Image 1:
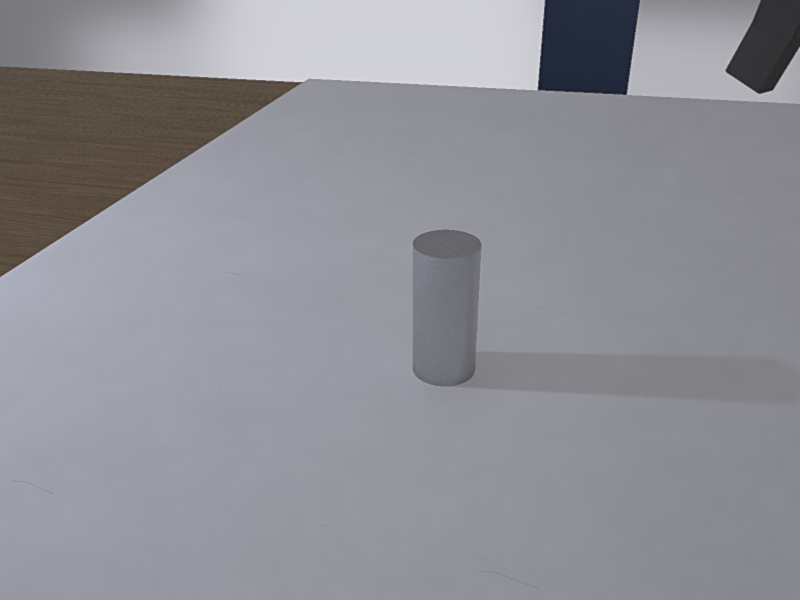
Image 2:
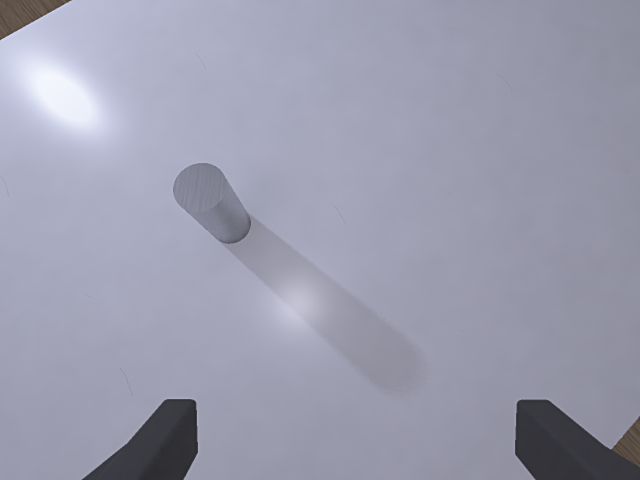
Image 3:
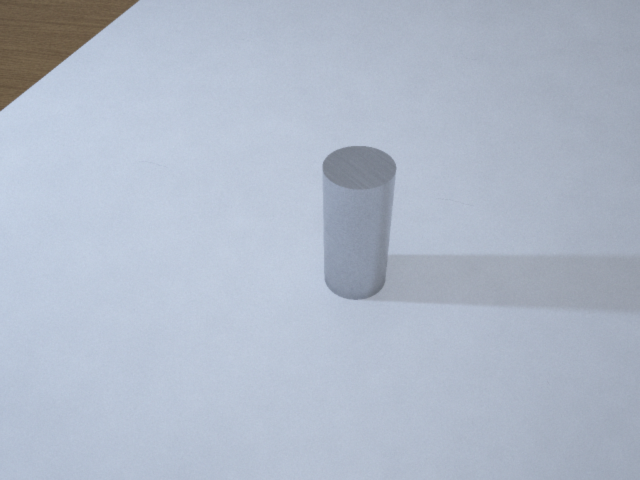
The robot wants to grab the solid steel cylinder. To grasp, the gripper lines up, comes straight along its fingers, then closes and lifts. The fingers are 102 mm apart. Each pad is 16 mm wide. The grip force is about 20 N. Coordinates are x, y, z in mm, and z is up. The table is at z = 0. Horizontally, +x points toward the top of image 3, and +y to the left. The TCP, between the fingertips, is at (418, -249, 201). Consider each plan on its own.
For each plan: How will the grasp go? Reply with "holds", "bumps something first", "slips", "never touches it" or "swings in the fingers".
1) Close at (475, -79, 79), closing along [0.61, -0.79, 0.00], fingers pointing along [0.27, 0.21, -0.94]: holds
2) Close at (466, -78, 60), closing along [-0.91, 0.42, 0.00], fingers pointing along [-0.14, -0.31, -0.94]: holds
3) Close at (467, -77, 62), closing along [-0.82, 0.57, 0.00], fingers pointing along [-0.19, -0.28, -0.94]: holds
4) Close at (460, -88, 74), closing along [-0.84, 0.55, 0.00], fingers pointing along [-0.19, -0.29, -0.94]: holds
